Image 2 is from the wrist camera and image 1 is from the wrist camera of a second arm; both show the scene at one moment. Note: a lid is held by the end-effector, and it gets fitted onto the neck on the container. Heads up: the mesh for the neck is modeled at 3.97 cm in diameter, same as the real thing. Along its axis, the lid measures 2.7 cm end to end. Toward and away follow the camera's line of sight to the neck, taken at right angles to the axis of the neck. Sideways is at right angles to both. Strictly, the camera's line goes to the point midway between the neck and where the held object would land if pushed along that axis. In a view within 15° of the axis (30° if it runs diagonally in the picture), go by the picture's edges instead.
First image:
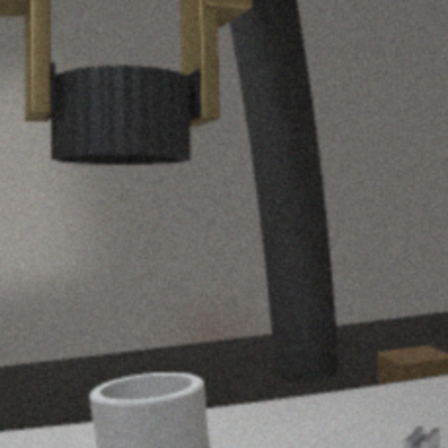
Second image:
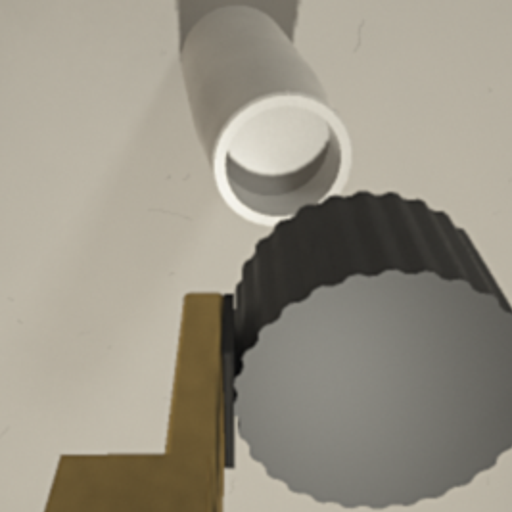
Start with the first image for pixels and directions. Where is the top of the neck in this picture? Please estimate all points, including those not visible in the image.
(146, 386)
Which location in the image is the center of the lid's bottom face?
(121, 159)
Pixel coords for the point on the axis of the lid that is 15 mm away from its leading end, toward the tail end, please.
(120, 115)
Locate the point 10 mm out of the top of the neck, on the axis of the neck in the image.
(143, 358)
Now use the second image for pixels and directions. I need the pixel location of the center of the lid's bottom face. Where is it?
(359, 306)
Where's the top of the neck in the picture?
(283, 163)
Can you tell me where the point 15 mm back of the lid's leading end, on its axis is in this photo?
(372, 355)
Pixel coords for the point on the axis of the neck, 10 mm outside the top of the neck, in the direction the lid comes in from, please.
(290, 178)
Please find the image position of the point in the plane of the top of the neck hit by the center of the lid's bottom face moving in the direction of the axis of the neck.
(283, 151)
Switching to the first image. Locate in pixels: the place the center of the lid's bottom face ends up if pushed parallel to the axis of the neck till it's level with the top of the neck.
(149, 388)
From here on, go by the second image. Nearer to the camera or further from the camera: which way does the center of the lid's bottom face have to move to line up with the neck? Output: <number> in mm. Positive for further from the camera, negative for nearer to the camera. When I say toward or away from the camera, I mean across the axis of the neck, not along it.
3.3
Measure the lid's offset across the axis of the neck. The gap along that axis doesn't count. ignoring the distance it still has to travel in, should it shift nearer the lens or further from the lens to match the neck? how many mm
further from the lens, 3.3 mm
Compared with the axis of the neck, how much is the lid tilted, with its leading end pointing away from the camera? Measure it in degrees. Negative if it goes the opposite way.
4.2
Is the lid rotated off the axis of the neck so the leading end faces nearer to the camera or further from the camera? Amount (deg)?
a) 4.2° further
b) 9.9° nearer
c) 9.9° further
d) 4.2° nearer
a
